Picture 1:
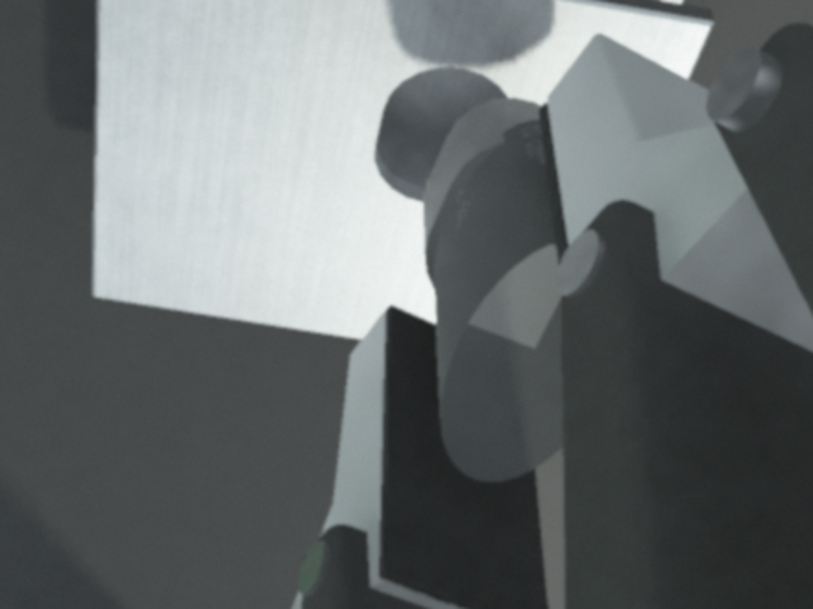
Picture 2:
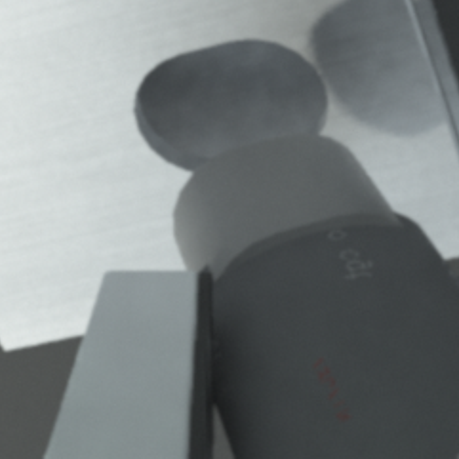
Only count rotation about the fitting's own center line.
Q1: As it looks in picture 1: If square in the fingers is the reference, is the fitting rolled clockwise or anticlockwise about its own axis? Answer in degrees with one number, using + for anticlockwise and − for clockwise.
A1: 9
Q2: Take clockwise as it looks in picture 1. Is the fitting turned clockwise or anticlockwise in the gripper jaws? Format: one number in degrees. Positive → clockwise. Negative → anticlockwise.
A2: -9
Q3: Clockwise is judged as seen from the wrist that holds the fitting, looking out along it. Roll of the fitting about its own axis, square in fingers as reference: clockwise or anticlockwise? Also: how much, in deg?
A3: 9° anticlockwise
